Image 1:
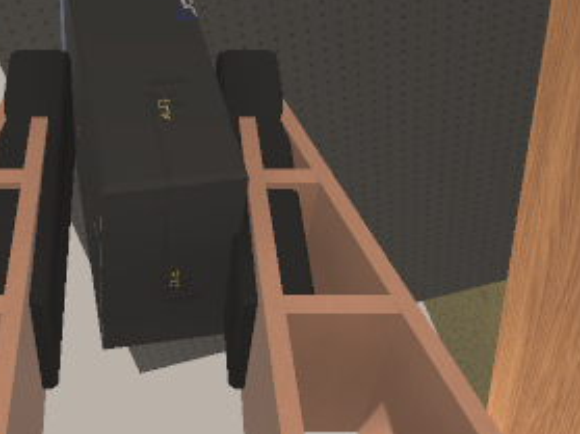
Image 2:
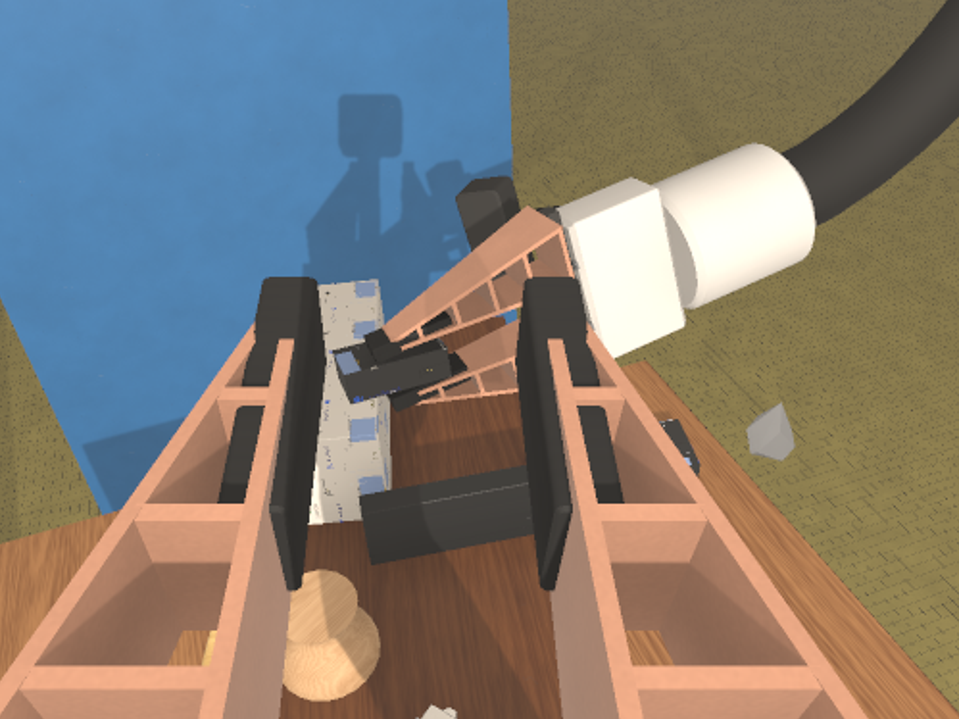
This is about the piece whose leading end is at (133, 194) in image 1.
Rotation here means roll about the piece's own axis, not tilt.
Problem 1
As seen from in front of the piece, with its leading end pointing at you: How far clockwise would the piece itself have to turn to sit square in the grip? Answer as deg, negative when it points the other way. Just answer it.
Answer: -9
